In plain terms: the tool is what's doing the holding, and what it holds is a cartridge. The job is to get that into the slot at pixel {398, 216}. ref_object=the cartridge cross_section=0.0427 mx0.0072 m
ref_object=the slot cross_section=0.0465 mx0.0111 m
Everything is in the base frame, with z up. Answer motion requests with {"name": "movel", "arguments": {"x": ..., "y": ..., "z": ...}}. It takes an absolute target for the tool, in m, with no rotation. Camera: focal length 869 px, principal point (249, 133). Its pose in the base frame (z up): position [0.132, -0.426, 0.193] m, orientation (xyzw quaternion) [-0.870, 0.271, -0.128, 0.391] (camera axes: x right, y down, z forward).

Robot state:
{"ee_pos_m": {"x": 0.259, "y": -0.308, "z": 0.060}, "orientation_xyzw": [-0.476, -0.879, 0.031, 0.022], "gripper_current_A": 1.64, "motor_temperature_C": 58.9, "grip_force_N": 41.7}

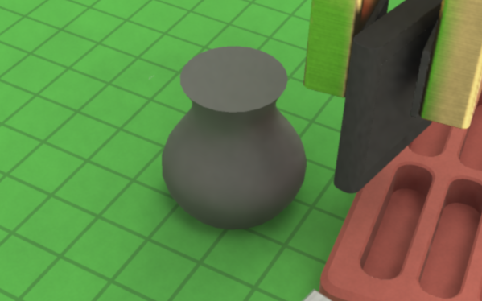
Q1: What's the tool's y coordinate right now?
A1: -0.308

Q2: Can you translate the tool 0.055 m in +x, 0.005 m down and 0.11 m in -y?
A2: {"name": "movel", "arguments": {"x": 0.314, "y": -0.418, "z": 0.055}}

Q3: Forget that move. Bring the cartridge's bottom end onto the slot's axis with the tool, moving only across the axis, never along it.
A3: {"name": "movel", "arguments": {"x": 0.264, "y": -0.313, "z": 0.060}}
